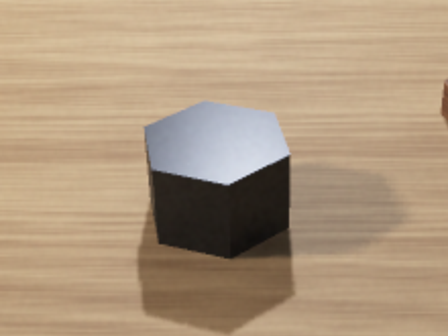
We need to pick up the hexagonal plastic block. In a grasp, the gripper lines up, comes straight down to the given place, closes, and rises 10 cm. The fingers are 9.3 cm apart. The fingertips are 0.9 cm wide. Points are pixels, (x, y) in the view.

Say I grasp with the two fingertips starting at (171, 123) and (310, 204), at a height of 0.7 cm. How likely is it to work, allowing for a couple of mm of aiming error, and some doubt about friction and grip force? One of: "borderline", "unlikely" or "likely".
borderline
